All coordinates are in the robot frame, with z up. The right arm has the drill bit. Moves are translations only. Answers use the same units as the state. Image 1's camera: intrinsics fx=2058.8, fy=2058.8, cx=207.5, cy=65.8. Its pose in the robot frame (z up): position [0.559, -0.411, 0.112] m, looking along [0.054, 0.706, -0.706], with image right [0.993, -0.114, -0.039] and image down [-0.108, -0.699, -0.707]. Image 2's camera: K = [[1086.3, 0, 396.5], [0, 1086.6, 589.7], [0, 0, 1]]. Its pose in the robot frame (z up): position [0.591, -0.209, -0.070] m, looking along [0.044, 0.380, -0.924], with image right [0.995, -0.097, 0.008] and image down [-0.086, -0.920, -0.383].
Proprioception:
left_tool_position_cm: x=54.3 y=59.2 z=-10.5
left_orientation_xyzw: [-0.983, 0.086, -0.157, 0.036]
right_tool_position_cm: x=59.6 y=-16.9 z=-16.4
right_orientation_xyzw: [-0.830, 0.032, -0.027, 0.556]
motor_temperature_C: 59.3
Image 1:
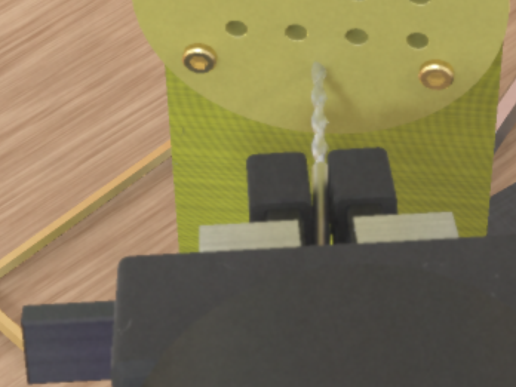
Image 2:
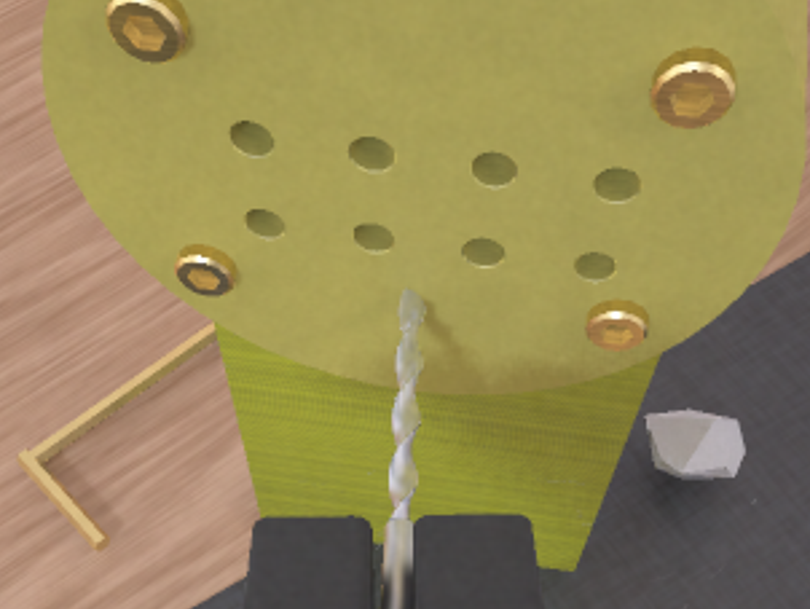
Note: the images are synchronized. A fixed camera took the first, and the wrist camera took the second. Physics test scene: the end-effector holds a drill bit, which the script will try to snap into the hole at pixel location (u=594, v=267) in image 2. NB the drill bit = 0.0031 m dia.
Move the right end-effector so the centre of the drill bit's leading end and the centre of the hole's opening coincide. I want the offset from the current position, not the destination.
x=1.8 y=-0.4 z=0.8

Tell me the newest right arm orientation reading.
[-0.830, 0.032, -0.027, 0.556]
